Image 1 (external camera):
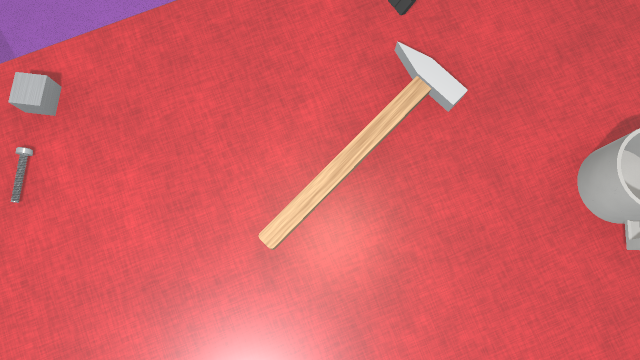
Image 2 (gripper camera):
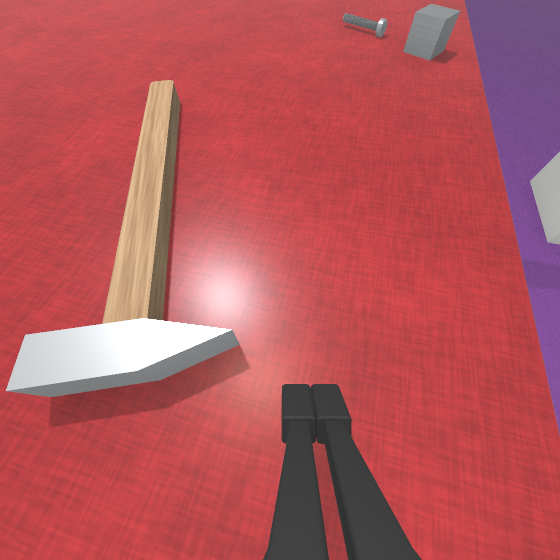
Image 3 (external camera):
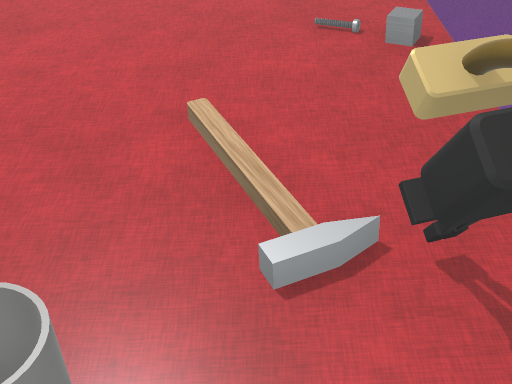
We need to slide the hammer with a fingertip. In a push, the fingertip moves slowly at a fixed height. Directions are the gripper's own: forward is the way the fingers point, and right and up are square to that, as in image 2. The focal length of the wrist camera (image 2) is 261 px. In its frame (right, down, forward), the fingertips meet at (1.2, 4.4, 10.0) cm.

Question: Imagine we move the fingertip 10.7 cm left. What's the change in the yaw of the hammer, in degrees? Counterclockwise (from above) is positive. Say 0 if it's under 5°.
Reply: 0

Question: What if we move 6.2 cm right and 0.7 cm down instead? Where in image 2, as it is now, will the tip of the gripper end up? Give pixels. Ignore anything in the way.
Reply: (471, 410)

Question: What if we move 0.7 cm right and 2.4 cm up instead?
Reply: (328, 334)
